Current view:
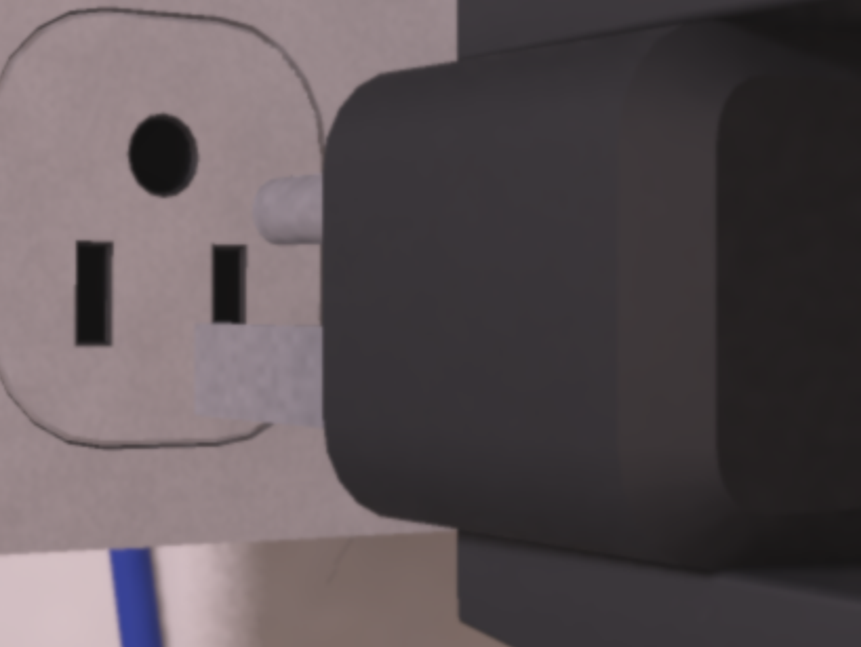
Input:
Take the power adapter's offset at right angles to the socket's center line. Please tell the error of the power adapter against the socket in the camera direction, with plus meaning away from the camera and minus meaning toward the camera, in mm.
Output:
-1.8 mm
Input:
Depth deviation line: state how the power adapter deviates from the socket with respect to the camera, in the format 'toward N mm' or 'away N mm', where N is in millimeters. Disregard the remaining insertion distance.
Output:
toward 1.8 mm
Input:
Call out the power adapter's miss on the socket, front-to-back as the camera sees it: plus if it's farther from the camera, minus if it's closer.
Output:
-1.8 mm
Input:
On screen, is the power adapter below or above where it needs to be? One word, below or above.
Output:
below
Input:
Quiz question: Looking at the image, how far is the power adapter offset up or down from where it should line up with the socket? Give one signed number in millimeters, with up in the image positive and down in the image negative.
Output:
-5.2 mm
